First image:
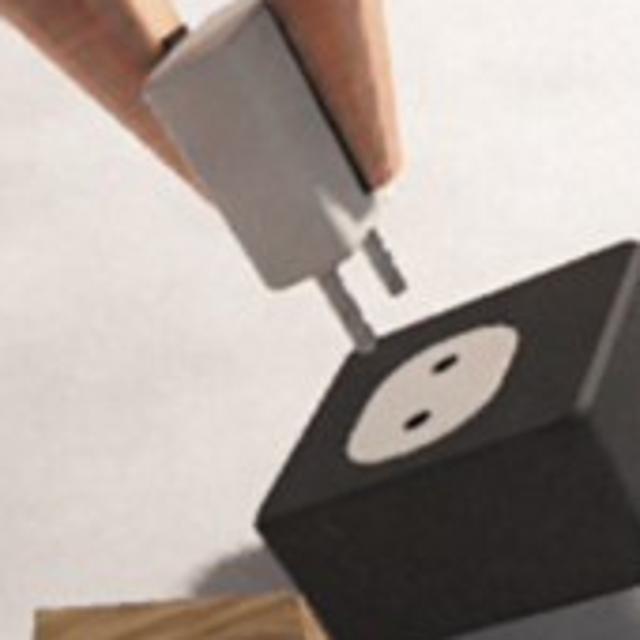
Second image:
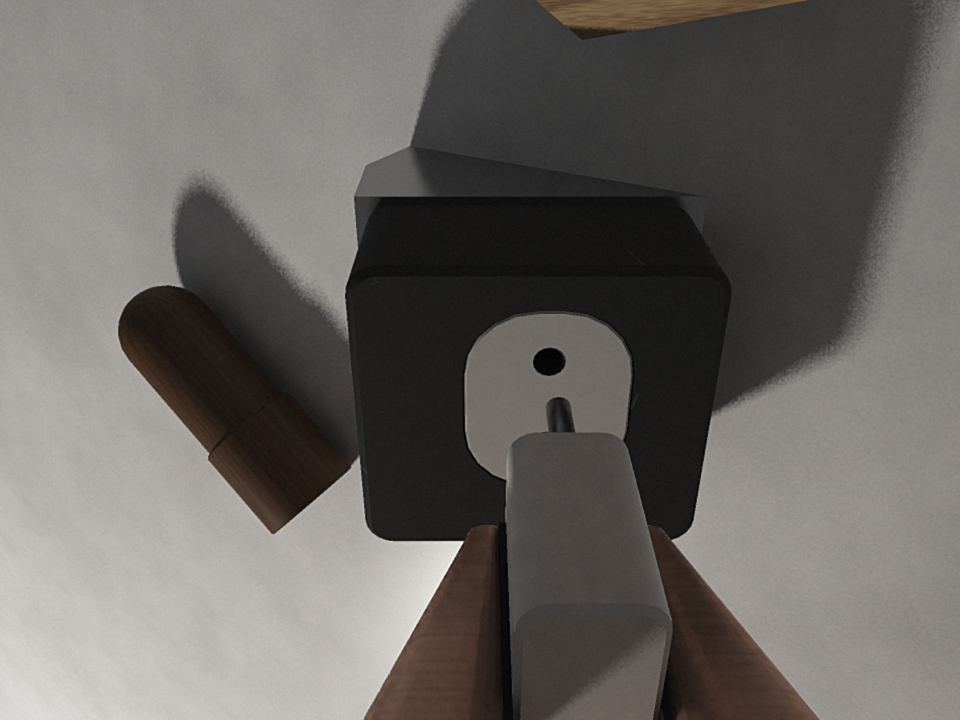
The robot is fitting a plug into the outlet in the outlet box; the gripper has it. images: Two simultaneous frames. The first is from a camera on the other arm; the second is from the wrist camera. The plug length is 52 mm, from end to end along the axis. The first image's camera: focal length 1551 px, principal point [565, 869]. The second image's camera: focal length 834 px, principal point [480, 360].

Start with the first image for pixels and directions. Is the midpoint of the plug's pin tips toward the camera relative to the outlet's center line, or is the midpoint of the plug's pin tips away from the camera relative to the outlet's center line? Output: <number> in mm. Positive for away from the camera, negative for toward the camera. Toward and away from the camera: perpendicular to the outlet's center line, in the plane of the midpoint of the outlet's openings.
-0.2

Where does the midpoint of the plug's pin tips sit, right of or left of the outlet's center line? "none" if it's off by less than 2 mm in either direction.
none
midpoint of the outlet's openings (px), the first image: [431, 392]
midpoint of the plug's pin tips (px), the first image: [384, 319]
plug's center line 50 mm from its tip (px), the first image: [219, 38]
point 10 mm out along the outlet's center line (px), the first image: [403, 344]
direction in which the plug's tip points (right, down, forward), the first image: [0.44, 0.66, 0.61]
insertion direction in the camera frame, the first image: [0.44, 0.66, 0.61]
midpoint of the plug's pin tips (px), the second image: [555, 451]
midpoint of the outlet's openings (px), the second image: [547, 404]
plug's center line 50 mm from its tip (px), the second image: [586, 691]
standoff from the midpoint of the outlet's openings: 15.5 mm
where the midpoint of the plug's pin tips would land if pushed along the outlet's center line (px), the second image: [549, 402]
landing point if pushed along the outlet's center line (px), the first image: [428, 393]
